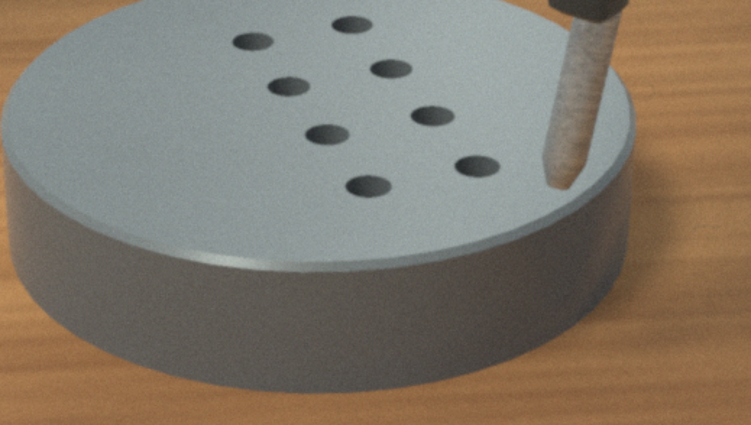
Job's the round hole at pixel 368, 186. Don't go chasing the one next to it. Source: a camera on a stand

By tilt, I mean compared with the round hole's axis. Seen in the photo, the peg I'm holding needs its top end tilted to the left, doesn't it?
Yes
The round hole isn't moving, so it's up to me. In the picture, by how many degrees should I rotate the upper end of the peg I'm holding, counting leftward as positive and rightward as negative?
10°
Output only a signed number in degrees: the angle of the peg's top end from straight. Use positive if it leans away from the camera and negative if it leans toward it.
13
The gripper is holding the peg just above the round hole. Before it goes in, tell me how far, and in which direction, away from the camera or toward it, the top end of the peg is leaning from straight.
13 degrees, away from the camera
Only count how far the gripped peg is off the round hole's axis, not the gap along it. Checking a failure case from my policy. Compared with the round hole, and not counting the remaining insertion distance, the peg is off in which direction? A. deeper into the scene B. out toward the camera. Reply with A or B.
B
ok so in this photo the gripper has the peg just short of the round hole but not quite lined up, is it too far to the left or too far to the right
too far to the right
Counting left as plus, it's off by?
-19.2 mm
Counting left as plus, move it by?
19.2 mm
